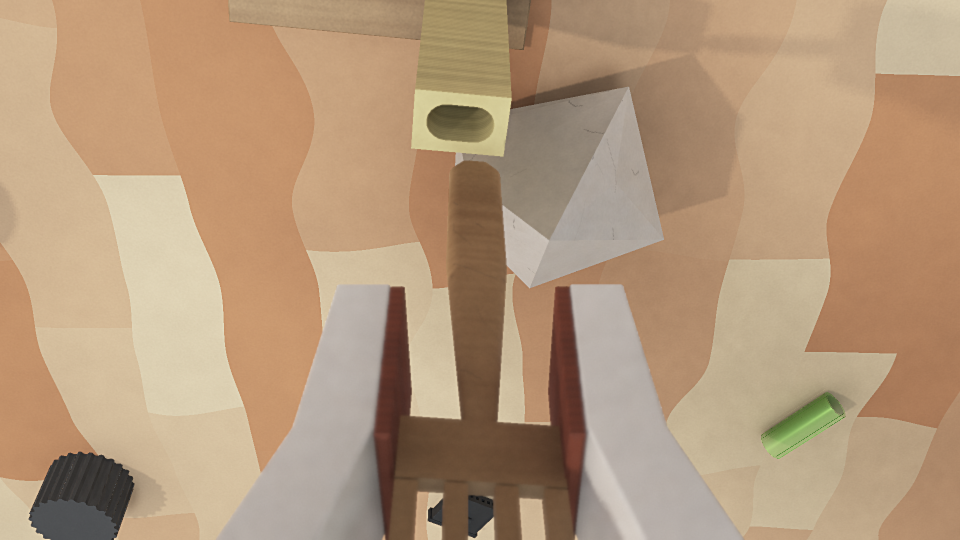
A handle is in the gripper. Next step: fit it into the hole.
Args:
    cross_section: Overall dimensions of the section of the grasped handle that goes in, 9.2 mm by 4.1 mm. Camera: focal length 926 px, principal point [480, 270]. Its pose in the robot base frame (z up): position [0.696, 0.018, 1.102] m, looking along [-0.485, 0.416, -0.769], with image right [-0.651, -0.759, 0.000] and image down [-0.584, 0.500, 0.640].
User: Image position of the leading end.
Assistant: [474, 167]
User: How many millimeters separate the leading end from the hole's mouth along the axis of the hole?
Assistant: 11.0 mm
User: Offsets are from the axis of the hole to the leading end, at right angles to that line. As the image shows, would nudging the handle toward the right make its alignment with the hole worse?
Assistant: Yes
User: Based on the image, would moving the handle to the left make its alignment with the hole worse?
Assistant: No
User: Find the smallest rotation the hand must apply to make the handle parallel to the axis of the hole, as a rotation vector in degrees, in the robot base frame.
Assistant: [-6, -6, 0]
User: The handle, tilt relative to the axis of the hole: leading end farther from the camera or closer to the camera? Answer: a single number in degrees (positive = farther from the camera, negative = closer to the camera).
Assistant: 9.0
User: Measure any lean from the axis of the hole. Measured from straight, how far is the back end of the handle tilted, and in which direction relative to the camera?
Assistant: 9.0°, toward the camera
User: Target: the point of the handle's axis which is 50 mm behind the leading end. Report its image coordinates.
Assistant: [477, 318]
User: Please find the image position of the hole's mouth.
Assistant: [460, 123]
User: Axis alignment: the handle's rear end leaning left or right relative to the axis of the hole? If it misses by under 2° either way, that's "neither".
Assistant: neither
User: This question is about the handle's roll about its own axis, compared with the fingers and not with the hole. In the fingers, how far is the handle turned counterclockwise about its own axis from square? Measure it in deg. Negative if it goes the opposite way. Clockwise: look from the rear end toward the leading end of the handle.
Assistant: -5.6
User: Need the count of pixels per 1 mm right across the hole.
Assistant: 5.2
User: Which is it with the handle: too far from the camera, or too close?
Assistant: Too far from the camera, 2.5 mm.
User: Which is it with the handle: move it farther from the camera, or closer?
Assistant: Move it closer to the camera, 2.5 mm.
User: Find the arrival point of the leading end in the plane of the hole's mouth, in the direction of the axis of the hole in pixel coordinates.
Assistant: [474, 135]
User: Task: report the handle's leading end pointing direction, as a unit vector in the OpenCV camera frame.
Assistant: [-0.01, -0.51, 0.86]
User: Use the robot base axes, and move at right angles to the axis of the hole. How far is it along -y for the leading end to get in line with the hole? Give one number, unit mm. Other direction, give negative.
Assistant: -0.4
